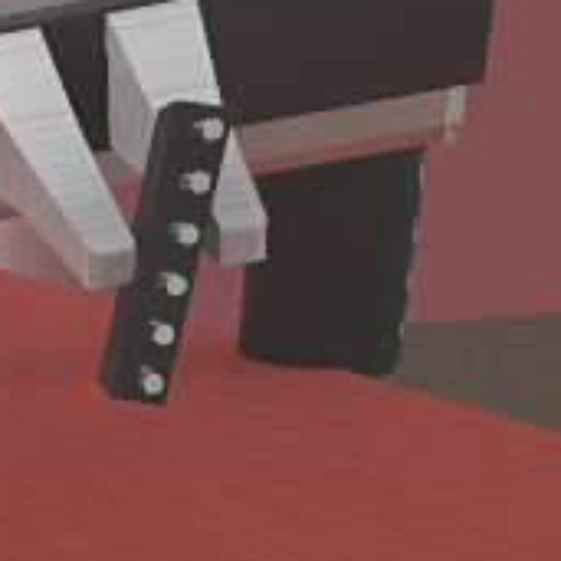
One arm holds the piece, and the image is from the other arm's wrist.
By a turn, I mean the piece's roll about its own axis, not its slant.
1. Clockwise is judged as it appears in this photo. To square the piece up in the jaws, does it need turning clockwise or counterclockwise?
counterclockwise
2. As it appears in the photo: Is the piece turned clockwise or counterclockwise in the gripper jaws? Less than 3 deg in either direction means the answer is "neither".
clockwise
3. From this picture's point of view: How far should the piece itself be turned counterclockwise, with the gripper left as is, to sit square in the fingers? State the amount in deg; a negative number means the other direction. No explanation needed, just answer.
18
